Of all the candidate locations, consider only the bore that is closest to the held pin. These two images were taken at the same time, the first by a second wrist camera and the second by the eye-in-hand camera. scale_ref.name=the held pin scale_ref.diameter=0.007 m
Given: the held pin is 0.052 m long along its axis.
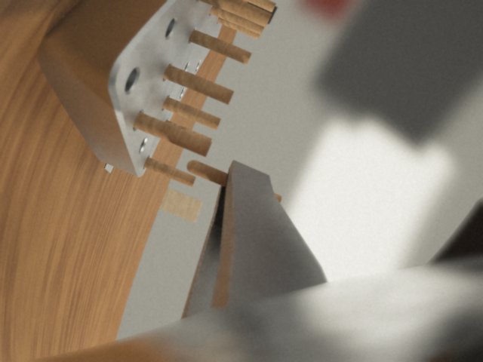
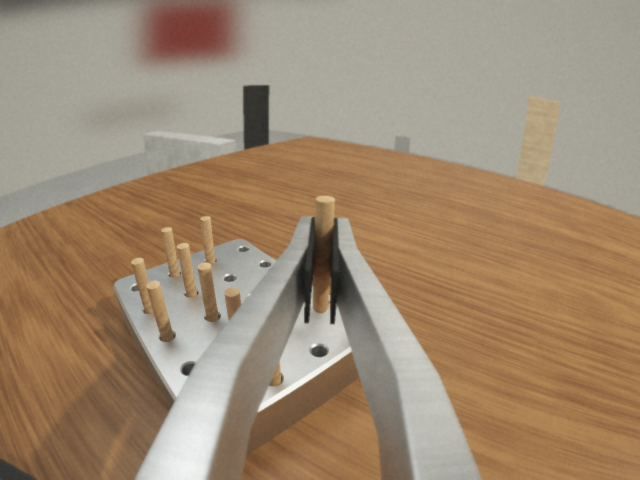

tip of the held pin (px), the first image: (187, 164)
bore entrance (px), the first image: (143, 145)
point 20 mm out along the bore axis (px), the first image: (177, 159)
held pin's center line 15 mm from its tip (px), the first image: (214, 175)
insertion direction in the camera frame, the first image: [-0.91, -0.38, -0.18]
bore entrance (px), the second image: (319, 350)
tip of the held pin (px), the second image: (320, 311)
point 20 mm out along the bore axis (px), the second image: (320, 319)
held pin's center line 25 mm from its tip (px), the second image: (322, 263)
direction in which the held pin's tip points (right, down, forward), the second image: [-0.04, 0.89, 0.45]
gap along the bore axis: 25.5 mm
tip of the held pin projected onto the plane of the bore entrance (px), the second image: (318, 351)
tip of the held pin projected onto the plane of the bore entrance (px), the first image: (142, 145)
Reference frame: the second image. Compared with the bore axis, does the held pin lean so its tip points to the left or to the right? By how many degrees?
0.0 degrees
